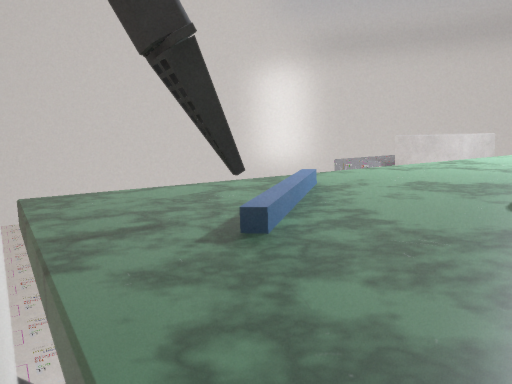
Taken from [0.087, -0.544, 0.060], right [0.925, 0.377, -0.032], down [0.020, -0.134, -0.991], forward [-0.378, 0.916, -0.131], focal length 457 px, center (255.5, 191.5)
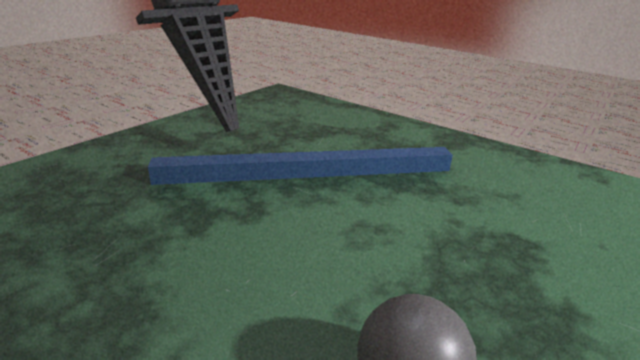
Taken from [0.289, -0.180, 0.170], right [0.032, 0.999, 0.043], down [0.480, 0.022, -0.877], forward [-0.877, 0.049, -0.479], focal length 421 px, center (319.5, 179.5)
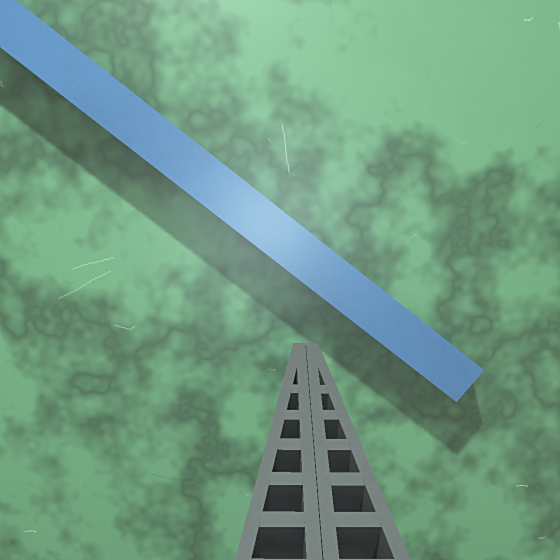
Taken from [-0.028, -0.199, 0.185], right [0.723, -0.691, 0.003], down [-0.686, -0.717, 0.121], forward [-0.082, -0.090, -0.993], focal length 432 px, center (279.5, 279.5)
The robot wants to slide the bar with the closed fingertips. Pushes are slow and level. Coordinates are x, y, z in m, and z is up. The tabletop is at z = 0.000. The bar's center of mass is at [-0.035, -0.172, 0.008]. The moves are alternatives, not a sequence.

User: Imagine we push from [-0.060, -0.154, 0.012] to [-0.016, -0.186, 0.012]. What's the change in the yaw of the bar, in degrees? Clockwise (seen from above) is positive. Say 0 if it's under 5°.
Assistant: 0

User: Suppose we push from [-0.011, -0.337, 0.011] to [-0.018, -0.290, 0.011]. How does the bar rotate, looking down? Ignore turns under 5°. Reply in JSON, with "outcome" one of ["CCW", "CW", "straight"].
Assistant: {"outcome": "straight"}

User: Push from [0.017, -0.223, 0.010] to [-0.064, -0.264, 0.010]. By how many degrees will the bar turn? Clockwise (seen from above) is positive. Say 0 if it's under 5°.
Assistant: 22

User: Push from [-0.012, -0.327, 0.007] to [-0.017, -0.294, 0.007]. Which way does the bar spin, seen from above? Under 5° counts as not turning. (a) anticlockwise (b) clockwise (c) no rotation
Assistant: c

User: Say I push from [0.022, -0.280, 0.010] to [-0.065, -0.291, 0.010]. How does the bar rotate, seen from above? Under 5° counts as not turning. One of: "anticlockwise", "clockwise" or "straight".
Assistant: clockwise

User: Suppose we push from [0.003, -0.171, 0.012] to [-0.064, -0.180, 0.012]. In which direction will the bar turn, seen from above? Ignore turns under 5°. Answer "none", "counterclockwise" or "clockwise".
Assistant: clockwise

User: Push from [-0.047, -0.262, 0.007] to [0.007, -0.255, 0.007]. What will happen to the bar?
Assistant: It slides, and turns counterclockwise by about 15° (seen from above).
